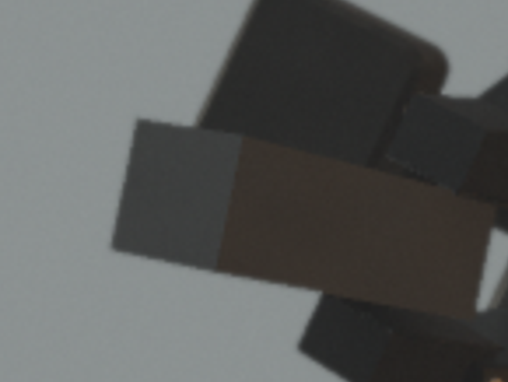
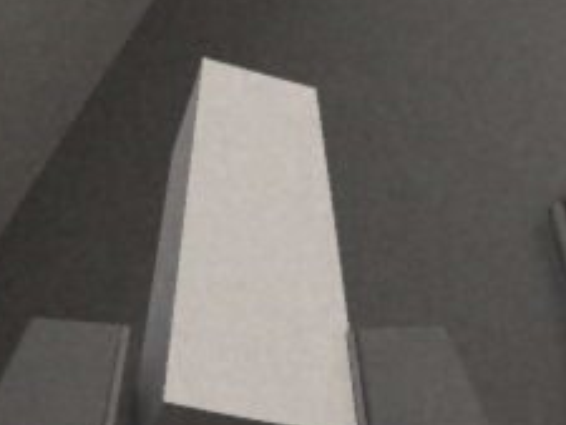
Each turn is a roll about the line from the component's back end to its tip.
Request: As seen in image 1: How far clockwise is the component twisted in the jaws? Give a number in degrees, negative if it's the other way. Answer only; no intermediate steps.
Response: -16.1
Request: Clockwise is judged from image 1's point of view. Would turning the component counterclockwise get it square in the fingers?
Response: no
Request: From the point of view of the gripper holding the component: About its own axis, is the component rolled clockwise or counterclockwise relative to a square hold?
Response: clockwise
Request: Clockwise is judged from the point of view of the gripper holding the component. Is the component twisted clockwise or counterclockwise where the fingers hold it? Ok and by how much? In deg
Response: 16.1° clockwise
